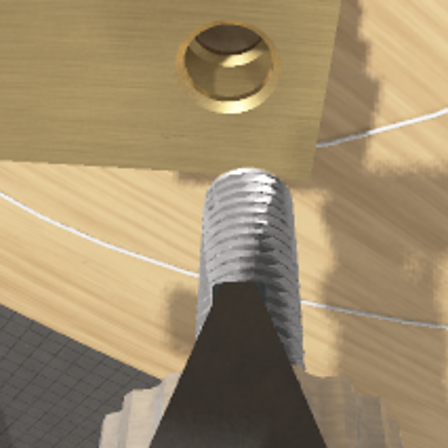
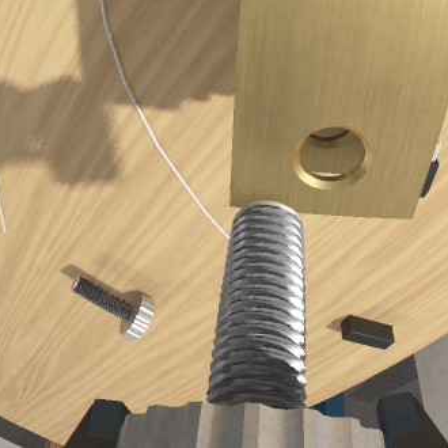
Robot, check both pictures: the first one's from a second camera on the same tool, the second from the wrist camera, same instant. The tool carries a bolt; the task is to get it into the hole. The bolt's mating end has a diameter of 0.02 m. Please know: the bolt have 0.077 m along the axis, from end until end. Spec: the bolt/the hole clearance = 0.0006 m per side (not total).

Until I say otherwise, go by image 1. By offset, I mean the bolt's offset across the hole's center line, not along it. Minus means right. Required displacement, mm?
4.3 mm
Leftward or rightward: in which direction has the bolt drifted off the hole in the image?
Rightward
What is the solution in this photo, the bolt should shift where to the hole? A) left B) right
A
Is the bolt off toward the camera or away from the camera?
away from the camera
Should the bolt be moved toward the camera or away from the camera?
toward the camera
